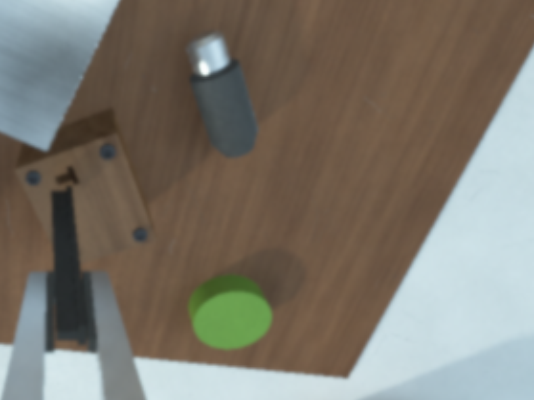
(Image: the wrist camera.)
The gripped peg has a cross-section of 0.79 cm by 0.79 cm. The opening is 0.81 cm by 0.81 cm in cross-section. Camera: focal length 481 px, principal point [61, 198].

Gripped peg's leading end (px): [61, 194]
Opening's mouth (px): [66, 178]
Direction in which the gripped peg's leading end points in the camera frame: [-0.04, -0.56, 0.83]
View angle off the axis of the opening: 27°
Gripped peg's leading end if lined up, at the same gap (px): [65, 183]
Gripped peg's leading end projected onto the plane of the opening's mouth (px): [61, 188]
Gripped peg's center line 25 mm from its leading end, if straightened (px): [58, 229]

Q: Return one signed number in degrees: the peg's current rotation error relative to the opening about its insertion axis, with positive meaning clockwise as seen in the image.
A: 22

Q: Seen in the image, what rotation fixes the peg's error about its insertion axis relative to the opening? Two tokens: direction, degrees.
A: anticlockwise 22

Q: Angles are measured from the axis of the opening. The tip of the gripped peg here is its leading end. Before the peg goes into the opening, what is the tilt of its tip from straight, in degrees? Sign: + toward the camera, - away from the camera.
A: +4°

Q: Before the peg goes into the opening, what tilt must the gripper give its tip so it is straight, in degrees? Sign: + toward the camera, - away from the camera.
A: -4°

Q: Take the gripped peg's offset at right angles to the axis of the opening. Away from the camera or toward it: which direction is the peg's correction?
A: Toward the camera.

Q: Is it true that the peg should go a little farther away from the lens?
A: No
